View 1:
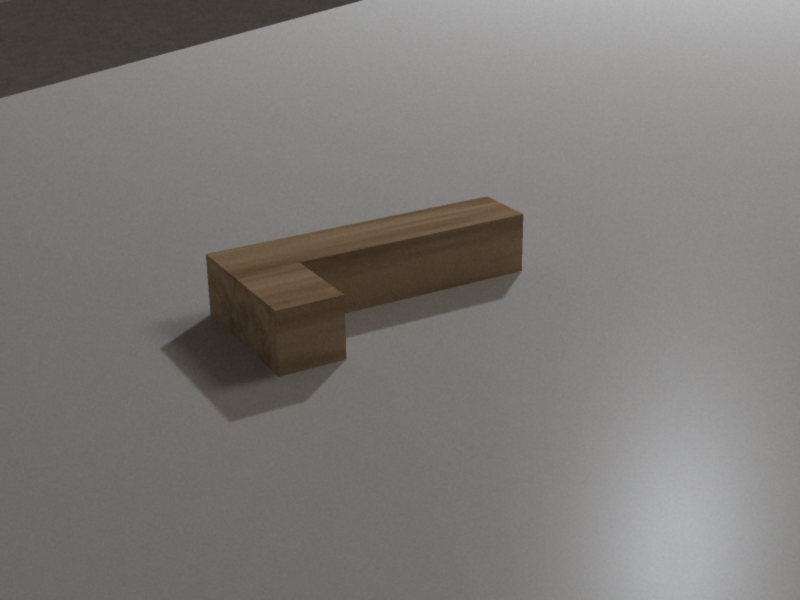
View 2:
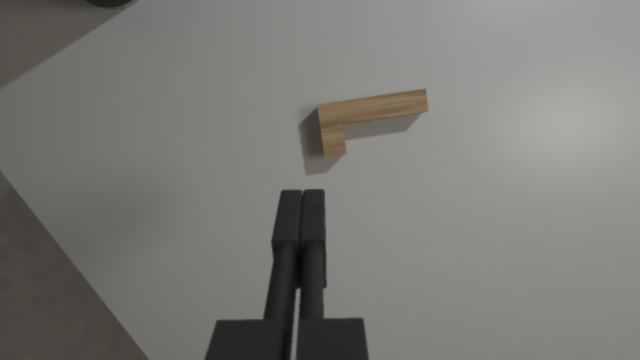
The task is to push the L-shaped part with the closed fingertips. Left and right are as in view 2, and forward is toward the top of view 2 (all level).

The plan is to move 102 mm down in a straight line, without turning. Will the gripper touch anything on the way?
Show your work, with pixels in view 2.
Path of the gripper's tip: (303, 212) to (311, 185)
Height above the table: 127 mm to 25 mm
Nothing is in the way.
Answer: No.
